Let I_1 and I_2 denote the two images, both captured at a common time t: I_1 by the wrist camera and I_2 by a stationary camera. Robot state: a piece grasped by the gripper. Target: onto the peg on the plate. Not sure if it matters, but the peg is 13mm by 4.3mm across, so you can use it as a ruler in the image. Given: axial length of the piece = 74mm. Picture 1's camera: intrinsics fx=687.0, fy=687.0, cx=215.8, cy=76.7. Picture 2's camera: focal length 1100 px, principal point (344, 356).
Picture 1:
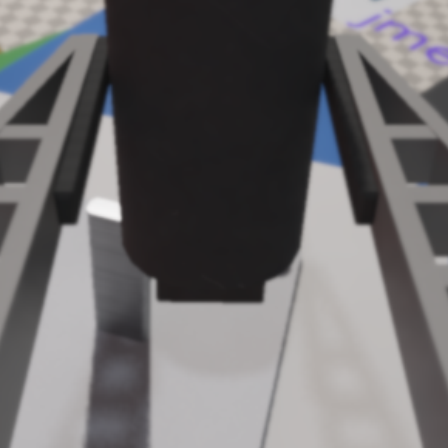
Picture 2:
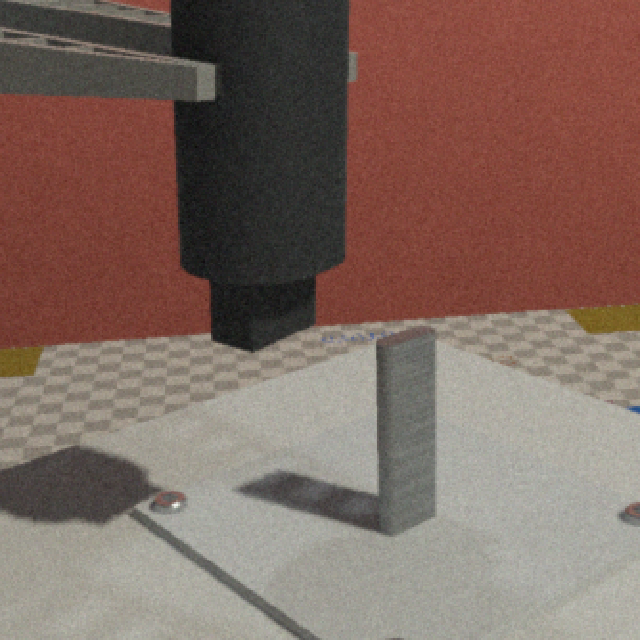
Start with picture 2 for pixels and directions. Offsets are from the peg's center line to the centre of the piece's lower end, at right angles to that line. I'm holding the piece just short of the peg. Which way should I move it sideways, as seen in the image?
Right.
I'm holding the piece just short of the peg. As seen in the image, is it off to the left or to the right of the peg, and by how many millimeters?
To the left, 25.4 mm
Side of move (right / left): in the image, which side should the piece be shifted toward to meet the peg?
Right
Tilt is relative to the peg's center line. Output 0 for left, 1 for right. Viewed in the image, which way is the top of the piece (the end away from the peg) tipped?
1
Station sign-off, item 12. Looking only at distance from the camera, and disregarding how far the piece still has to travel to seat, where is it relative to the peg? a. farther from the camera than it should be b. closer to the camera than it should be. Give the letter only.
b
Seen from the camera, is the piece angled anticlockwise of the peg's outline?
Yes
